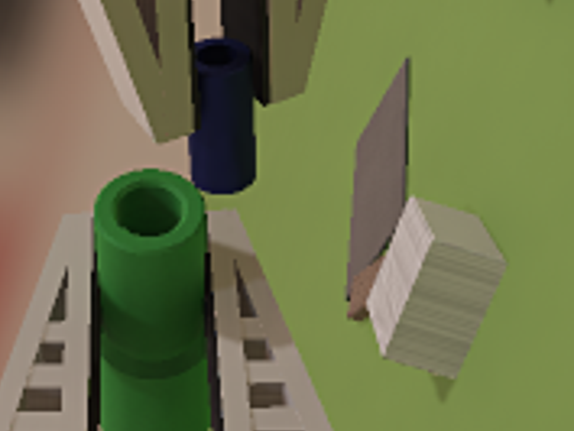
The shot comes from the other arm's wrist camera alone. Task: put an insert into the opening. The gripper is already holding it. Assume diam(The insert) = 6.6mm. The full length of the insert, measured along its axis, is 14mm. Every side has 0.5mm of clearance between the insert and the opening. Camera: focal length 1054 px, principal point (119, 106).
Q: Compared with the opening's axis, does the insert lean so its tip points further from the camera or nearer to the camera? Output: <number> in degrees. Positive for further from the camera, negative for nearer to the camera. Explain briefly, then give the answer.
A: If it were straight, the insert would be seen about 43° from end-on
It's seen about 51° from end-on
Its rear end leans 51 - 43 = 8° further from the camera, so its tip points nearer to the camera
So: -8
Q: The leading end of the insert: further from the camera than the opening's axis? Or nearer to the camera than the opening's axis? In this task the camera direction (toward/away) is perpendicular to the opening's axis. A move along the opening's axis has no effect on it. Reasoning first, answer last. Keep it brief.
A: Tip at (223, 173), opening at (149, 207)
Gap along the axis ≈ 12.1 mm
Pushed straight in, it lands at (220, 249)
Its miss has a component of 40.9 px nearer to the camera
Scale that way ≈ 7.0 px/mm
Offset = 40.9 / 7.0 = 5.8 mm
So: Nearer
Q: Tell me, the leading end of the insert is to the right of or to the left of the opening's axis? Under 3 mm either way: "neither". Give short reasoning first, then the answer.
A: Tip at (223, 173), opening at (149, 207)
Gap along the axis ≈ 12.1 mm
Pushed straight in, it lands at (220, 249)
Its miss has a component of 70.7 px to the right
Scale that way ≈ 9.07 px/mm
Offset = 70.7 / 9.07 = 7.8 mm
So: Right
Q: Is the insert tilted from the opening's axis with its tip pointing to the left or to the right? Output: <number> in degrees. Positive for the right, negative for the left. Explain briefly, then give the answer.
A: Tip at (223, 173)
10 mm back along its center line: (218, 92)
If it were straight, that would be at (226, 101)
The difference has a component of 7.5 px to the left
At about 10.64 px/mm, that's 7.5 / 10.64 = 0.7 mm
Its rear end leans asin(0.7 / 10) = 4° that way, so its tip points to the right
So: 4
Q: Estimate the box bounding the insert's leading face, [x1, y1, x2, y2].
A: [190, 153, 256, 195]
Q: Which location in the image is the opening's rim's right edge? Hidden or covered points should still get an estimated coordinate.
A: (183, 208)
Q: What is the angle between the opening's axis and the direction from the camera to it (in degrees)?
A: 41°
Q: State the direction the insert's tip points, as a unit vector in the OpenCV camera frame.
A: [0.10, 0.81, 0.58]
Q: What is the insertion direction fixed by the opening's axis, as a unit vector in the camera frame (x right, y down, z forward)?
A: [0.04, 0.72, 0.69]
